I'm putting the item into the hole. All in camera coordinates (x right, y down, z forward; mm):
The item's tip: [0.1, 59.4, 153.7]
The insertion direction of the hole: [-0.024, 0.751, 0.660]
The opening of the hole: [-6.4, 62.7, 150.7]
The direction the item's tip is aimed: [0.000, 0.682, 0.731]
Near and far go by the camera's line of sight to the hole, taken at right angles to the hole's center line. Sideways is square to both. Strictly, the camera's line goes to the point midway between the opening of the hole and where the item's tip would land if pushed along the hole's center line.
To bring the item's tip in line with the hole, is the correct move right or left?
Left

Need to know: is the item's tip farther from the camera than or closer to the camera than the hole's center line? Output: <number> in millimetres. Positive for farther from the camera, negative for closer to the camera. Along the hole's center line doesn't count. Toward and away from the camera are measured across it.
4.5

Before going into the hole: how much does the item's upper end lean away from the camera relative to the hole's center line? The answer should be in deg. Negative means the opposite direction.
-5.7

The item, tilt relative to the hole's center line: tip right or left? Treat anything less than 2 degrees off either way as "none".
none
